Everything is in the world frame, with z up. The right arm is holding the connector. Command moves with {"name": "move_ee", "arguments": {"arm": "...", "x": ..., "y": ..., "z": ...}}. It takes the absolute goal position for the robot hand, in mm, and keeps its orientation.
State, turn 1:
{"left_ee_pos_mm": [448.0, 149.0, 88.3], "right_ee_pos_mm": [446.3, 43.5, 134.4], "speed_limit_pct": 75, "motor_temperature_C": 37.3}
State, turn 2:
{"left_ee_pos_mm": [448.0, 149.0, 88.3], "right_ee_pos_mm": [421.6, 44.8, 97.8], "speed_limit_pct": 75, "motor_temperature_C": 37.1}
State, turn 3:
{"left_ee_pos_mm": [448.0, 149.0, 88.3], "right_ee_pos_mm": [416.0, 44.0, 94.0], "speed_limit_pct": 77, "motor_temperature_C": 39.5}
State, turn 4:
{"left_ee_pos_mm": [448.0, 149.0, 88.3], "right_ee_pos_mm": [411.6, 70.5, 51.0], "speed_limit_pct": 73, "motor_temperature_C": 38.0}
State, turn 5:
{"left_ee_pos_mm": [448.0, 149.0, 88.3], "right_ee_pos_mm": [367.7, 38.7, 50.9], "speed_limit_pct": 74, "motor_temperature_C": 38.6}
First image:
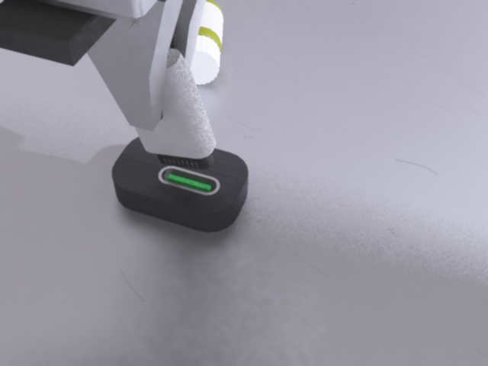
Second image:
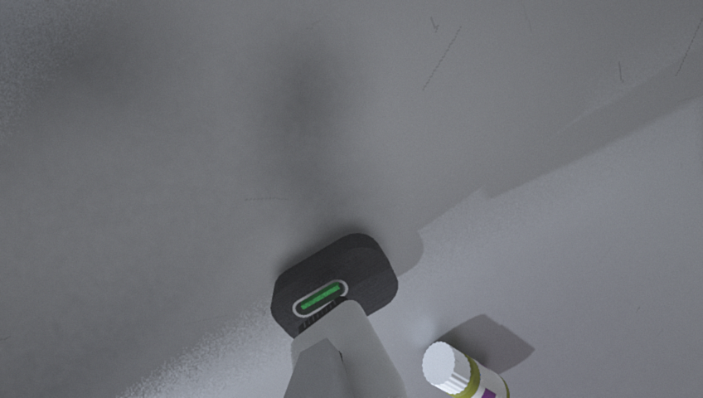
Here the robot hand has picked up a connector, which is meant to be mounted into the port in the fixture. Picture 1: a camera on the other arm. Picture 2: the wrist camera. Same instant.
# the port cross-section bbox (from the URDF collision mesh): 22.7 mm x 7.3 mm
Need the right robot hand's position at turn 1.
[446.3, 43.5, 134.4]
